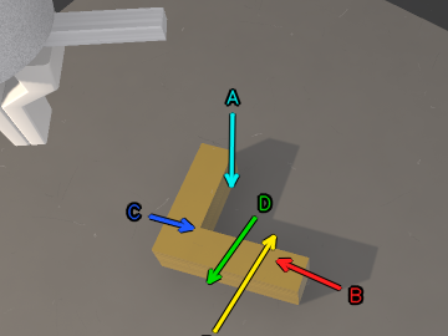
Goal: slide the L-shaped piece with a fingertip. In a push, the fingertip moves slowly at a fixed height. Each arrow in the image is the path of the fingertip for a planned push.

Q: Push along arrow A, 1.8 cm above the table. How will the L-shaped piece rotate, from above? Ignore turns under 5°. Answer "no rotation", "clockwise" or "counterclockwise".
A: no rotation
